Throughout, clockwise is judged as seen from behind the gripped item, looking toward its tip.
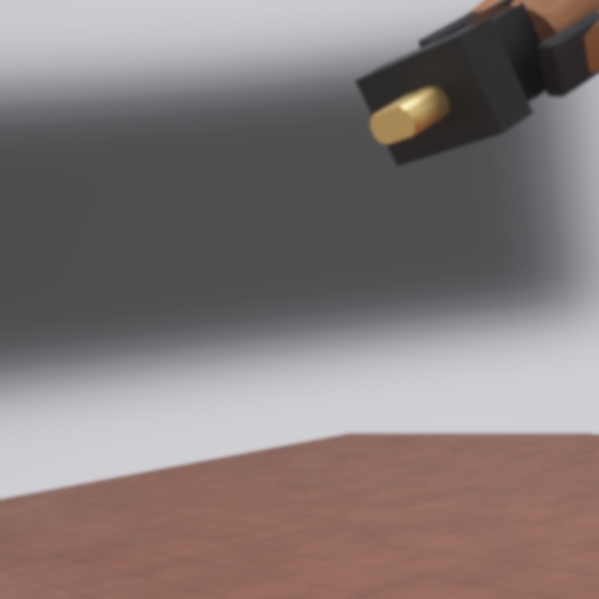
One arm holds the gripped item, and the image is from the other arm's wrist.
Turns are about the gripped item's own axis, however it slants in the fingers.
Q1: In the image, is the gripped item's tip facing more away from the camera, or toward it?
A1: toward
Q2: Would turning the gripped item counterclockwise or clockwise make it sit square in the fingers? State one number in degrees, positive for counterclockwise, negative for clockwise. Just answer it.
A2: 18
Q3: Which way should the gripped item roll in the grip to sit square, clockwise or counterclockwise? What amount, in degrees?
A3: counterclockwise, 18 deg
